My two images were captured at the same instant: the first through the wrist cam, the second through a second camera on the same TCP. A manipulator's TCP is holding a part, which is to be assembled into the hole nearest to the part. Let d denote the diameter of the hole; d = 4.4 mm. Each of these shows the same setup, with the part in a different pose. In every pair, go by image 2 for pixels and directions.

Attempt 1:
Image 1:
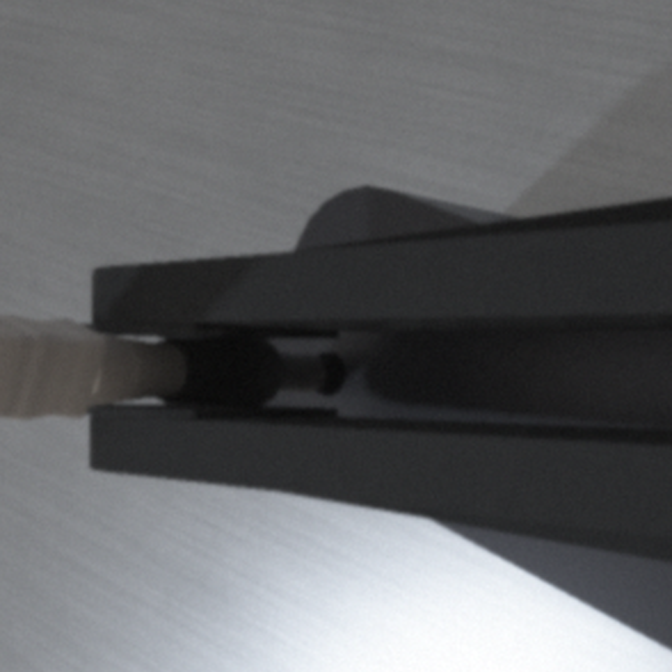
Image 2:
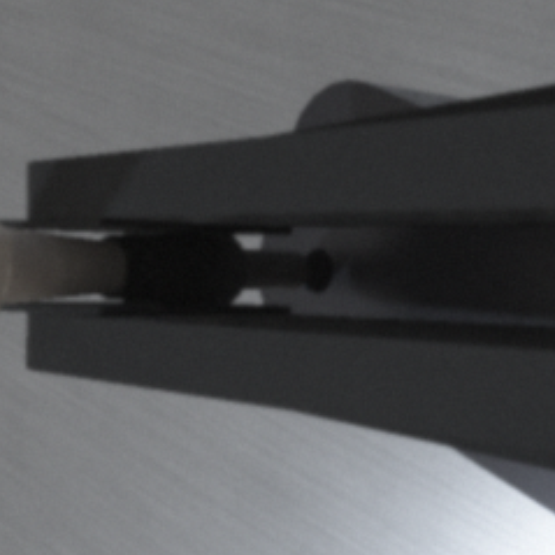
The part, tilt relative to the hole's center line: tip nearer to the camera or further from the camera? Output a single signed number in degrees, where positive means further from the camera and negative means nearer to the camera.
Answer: 0.0

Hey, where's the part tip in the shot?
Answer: [294, 269]

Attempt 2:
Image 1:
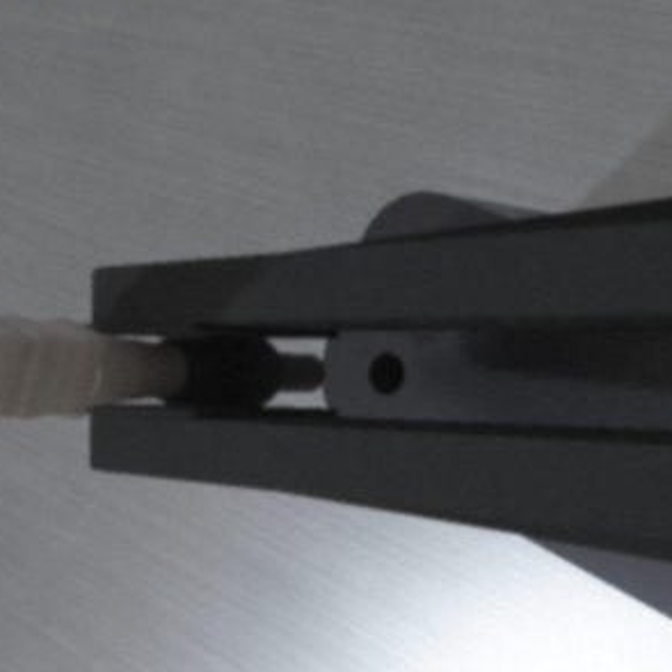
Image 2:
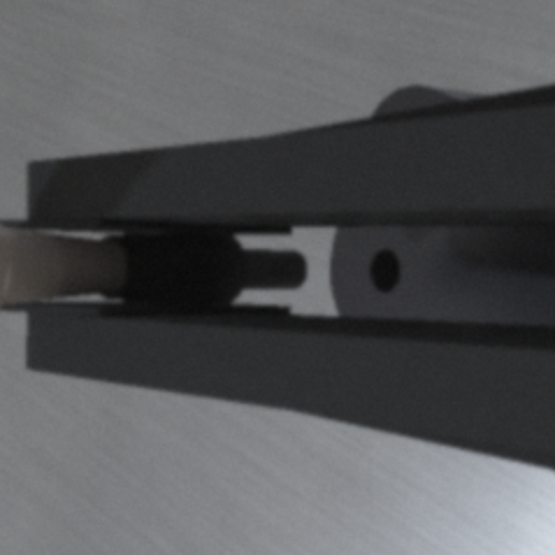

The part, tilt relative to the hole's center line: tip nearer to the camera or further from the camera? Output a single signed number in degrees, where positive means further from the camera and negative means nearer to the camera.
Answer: 4.6

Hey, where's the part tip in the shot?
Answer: [294, 269]

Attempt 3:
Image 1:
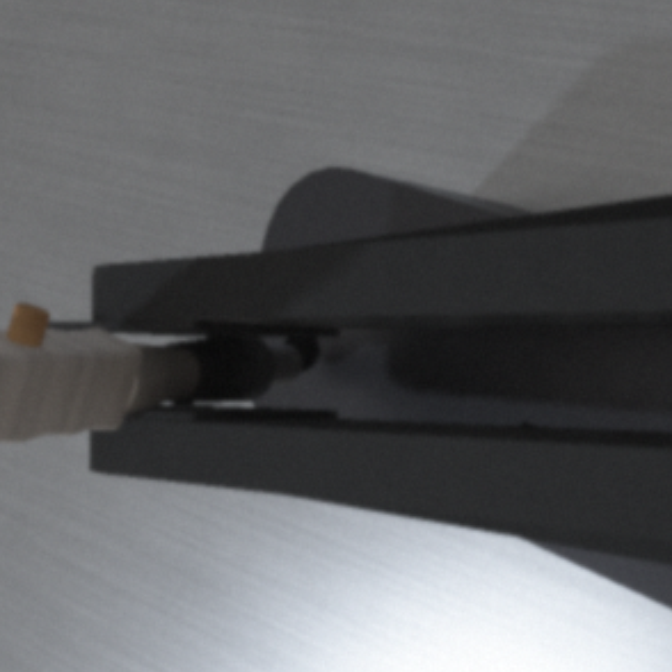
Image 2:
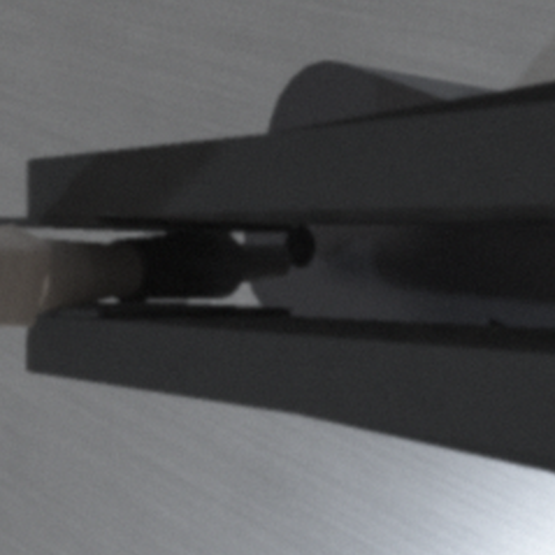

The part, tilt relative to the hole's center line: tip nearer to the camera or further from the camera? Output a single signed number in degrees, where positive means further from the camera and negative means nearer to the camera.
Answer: 10.0

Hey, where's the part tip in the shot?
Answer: [275, 260]
